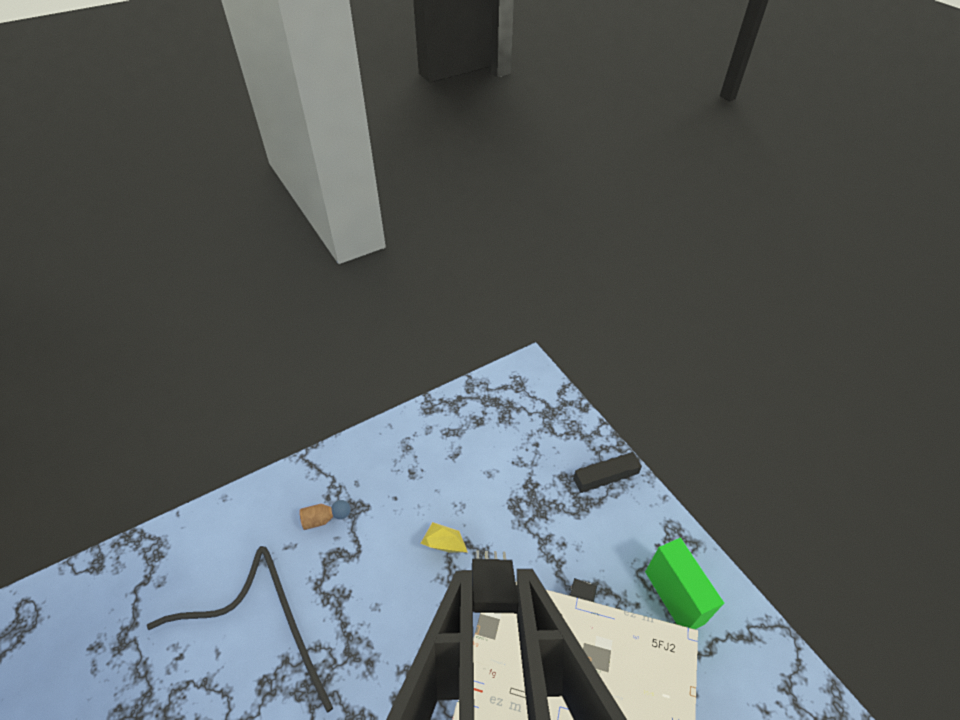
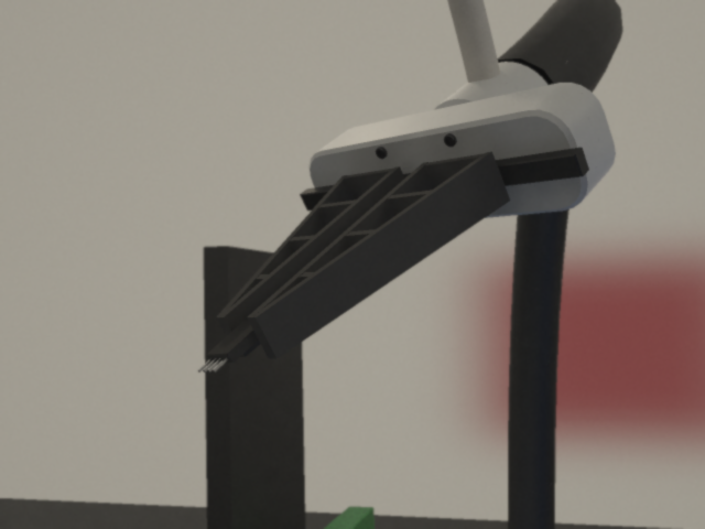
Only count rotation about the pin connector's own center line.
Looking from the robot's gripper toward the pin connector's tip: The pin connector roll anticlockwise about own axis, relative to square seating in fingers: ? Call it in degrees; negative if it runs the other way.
-4
